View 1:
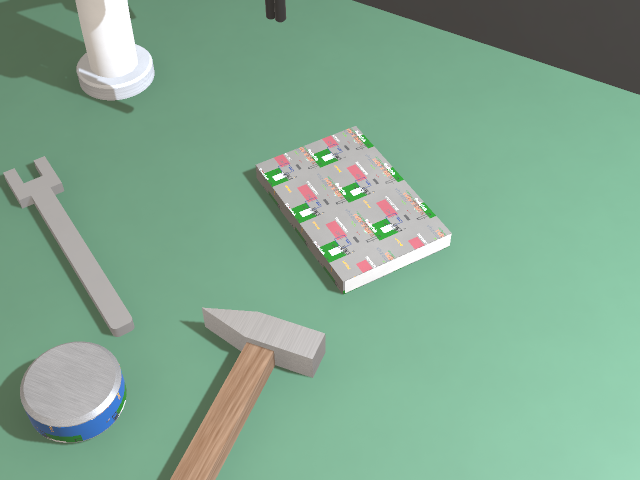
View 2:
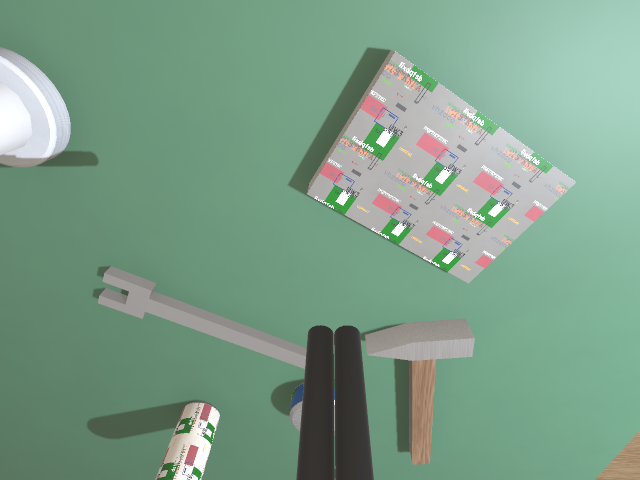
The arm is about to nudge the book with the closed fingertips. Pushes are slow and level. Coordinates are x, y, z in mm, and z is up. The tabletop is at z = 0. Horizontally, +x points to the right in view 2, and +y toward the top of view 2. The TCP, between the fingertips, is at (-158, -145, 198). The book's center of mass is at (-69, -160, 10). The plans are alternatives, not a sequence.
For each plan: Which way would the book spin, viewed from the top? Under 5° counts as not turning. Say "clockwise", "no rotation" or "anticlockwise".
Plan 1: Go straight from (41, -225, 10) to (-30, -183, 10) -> no rotation
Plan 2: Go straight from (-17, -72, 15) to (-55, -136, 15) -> no rotation
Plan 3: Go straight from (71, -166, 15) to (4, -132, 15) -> anticlockwise
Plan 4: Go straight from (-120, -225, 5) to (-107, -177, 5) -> clockwise
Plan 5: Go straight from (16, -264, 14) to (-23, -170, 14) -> anticlockwise
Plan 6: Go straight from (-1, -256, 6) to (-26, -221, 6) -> no rotation
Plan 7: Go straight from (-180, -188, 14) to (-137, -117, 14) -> clockwise
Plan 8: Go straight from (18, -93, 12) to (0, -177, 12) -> clockwise
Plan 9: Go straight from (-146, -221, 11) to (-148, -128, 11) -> clockwise
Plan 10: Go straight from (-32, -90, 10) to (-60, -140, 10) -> no rotation
